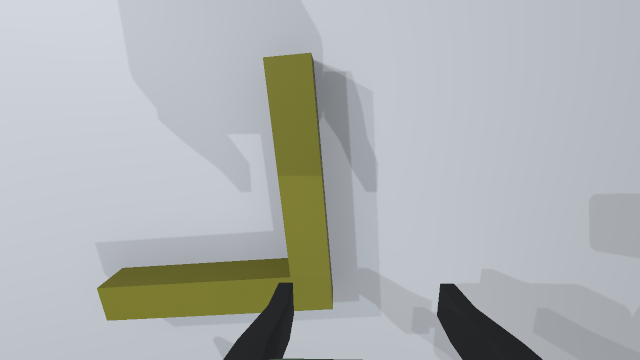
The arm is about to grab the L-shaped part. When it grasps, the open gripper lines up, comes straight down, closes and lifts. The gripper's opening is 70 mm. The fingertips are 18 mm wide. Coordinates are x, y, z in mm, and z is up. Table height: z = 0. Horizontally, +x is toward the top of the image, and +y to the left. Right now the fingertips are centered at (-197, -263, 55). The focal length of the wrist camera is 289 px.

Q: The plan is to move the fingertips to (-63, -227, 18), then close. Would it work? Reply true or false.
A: false

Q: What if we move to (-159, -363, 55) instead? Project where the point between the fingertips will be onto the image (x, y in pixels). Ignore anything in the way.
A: (597, 229)

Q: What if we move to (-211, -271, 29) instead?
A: (373, 292)

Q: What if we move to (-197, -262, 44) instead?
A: (361, 286)

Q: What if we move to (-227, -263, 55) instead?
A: (362, 351)
